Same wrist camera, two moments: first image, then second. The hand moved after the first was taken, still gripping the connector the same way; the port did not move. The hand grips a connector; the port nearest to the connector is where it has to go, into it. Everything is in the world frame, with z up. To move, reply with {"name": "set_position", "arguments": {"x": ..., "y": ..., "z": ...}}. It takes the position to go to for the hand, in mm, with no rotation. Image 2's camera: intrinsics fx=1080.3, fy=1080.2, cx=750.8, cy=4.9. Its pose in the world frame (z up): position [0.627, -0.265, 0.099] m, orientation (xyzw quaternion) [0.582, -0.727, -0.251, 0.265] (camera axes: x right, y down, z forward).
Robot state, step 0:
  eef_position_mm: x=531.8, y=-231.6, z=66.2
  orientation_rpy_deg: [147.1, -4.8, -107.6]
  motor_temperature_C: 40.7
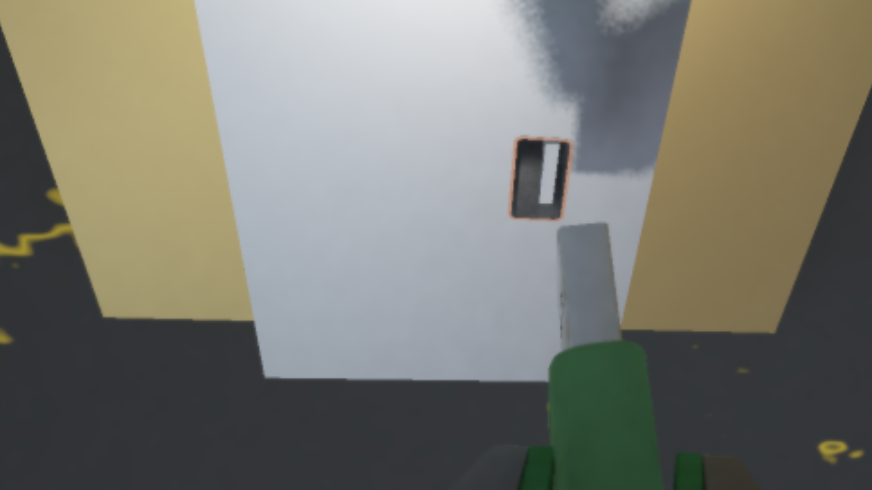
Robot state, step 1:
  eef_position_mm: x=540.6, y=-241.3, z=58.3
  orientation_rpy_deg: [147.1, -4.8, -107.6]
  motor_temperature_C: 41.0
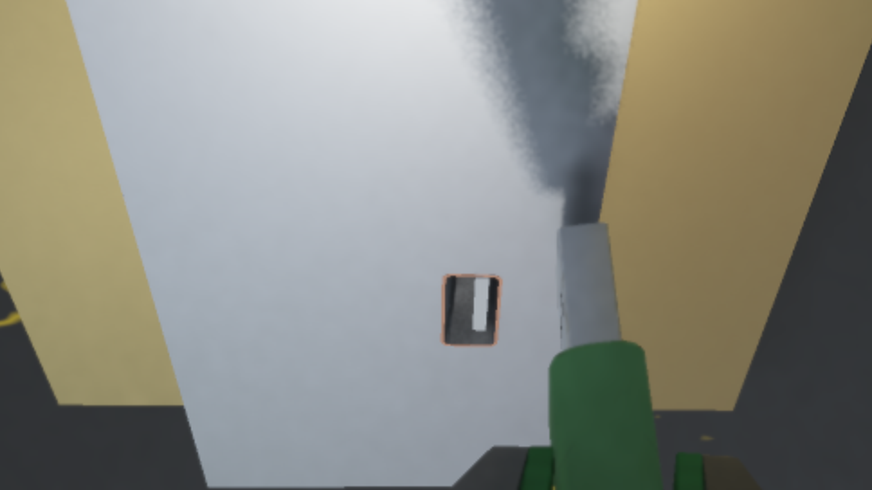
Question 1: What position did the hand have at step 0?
x=531.8, y=-231.6, z=66.2

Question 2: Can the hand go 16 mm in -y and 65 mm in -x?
{"name": "set_position", "arguments": {"x": 475.6, "y": -257.3, "z": 58.3}}

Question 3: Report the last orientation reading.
[147.1, -4.8, -107.6]
